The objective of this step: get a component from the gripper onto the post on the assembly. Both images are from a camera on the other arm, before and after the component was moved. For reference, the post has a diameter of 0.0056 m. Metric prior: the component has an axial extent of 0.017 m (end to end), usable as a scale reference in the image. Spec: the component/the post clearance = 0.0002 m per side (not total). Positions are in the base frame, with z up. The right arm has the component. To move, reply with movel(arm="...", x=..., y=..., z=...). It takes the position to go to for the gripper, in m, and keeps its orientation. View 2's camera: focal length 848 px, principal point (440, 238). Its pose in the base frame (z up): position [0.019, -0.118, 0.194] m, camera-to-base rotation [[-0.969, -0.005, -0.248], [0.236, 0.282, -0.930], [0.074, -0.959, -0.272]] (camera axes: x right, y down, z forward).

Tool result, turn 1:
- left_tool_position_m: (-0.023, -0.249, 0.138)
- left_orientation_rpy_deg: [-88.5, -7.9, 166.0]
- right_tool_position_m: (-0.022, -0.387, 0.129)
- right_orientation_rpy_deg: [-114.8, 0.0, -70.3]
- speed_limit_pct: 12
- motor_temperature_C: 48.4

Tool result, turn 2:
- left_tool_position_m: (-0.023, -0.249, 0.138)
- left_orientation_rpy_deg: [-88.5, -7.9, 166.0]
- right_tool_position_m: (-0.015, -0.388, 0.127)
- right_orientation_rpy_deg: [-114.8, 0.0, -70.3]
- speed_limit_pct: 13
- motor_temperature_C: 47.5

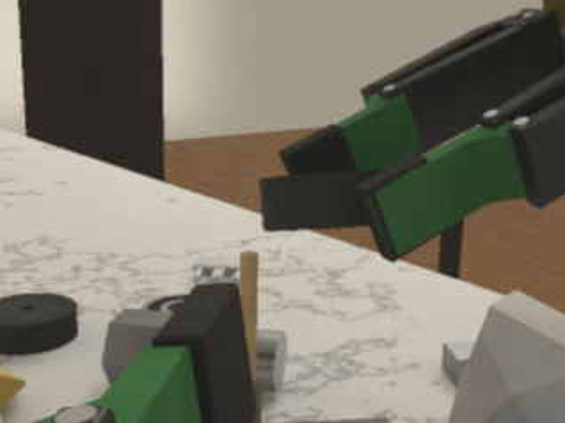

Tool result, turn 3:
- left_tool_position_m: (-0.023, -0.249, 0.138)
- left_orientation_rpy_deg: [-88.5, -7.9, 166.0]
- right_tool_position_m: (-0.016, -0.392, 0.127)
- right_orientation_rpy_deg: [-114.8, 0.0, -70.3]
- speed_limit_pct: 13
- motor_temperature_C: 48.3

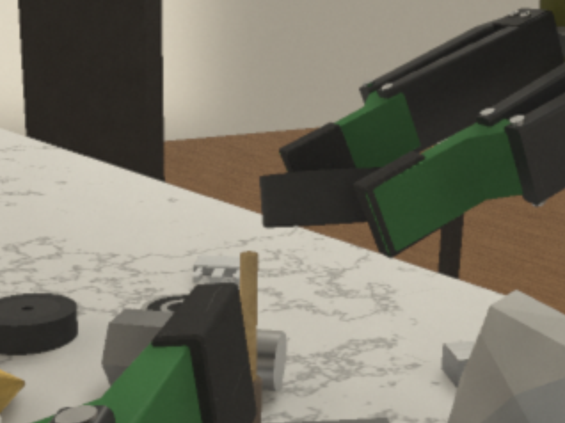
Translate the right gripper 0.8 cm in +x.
movel(arm="right", x=-0.008, y=-0.392, z=0.127)
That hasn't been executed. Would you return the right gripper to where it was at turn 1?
movel(arm="right", x=-0.022, y=-0.387, z=0.129)
